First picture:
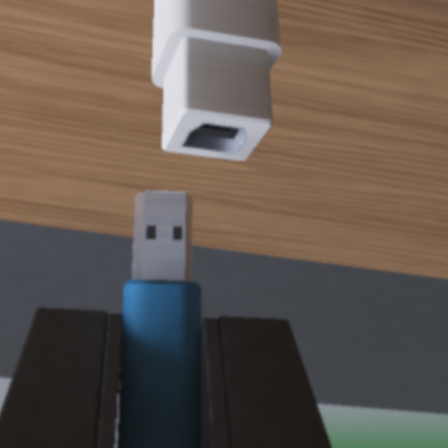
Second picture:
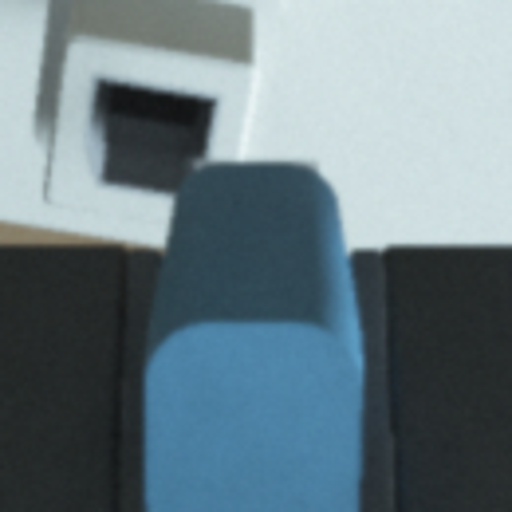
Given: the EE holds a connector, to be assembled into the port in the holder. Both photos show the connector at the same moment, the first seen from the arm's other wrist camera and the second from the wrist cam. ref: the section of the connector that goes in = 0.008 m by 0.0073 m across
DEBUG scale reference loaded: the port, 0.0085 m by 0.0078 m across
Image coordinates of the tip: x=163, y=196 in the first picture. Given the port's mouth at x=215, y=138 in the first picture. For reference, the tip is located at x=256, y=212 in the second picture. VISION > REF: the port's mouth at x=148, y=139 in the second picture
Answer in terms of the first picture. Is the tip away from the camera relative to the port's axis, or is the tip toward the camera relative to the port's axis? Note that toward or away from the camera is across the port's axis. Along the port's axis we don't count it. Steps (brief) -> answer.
The first picture: tip at x=163, y=196, port at x=215, y=138
The second picture: tip at x=256, y=212, port at x=148, y=139
Let g be the gap along the axis, d the offset away from the first picture's camera, and s the offset to the right in the first picture
s ≈ -7.5 mm
In the first picture it looks 8.1 mm out along the axis: 0.88 g + 0.48 d + 0.02 s = 8.1
In the second picture it looks 3.8 mm out along the axis: 0.38 g - 0.9 d + 0.21 s = 3.8
Solving: g = 10.3 mm, d = -1.6 mm
Final answer: Toward
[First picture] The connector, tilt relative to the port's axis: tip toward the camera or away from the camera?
Toward
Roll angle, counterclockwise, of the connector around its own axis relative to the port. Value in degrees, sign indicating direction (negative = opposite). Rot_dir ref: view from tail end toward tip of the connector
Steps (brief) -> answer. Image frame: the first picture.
Across its tip, its midline runs from x=135, y=195 to x=192, y=197
Matched to the port, that would run from x=135, y=194 to x=191, y=199
So it's rolled about 10° counterclockwise
Final answer: 10
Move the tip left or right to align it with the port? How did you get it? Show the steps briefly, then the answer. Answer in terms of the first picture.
Tip at x=163, y=196, port at x=215, y=138
Gap along the axis ≈ 10.3 mm
Pushed straight in, it lands at x=165, y=132
Its miss has a component of 50.5 px left
Scale that way ≈ 6.73 px/mm
Offset = 50.5 / 6.73 = 7.5 mm
Final answer: Right
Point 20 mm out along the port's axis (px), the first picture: x=218, y=269
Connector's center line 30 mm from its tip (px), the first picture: x=157, y=435
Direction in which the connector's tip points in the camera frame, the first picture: [0.03, -0.92, 0.39]
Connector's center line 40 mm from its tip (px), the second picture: x=253, y=426
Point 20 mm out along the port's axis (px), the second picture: x=133, y=264
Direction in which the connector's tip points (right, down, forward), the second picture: [0.01, -0.36, 0.93]
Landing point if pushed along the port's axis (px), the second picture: x=256, y=152
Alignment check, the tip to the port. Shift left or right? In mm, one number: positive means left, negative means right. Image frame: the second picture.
7.7
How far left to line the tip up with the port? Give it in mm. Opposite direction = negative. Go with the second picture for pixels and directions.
7.7
